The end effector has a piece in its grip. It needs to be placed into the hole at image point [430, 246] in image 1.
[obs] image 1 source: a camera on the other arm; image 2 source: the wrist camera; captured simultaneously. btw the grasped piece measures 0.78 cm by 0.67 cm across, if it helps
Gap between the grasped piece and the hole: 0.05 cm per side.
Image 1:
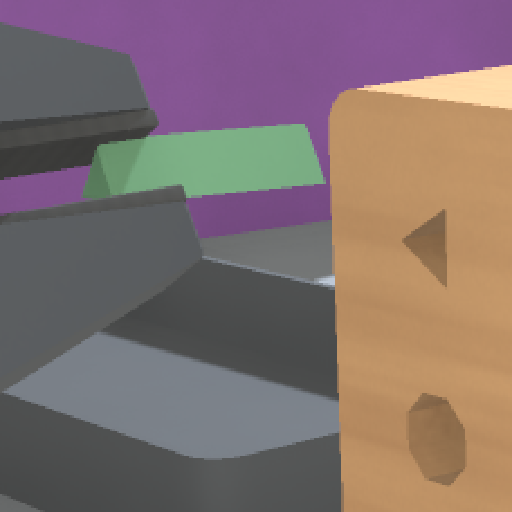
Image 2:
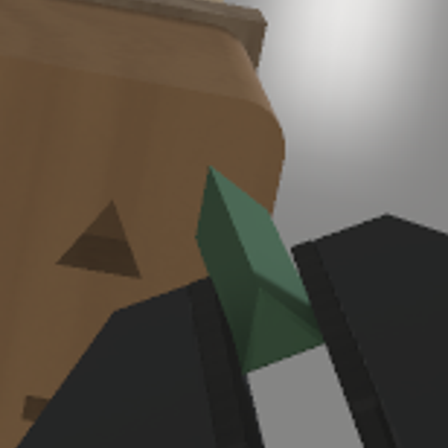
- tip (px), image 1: x=307, y=161
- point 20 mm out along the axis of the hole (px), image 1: x=292, y=273
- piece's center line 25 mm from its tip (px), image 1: x=129, y=177
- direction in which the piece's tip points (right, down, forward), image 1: [0.83, -0.13, 0.55]
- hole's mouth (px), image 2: x=103, y=247
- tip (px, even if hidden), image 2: x=223, y=202
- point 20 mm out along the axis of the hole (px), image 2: x=106, y=327
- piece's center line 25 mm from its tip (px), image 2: x=269, y=313
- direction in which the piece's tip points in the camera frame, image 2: [-0.07, -0.17, 0.98]
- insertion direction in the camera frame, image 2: [-0.01, -0.14, 0.99]
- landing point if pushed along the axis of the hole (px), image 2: x=214, y=171
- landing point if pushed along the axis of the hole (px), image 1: x=372, y=150
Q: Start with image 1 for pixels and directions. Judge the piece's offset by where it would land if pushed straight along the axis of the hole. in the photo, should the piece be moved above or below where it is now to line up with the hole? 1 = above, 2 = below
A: 2
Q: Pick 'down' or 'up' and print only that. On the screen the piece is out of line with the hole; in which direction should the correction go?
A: down
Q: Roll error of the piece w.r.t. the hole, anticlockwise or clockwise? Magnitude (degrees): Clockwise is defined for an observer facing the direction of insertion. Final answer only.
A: anticlockwise, 31°
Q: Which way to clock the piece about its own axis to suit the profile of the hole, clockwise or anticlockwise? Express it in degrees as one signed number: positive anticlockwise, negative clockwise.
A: -31
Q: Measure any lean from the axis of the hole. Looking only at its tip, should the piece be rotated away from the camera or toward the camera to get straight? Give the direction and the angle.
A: Toward the camera, 2°
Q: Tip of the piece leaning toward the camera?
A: No
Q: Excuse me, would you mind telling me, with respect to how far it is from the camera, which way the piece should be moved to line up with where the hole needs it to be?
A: Nearer the camera
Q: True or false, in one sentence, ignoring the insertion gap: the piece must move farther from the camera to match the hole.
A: False, it must not move farther from the camera.
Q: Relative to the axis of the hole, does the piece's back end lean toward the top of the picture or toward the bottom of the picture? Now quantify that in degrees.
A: up, 3°
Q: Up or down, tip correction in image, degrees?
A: Up 3°
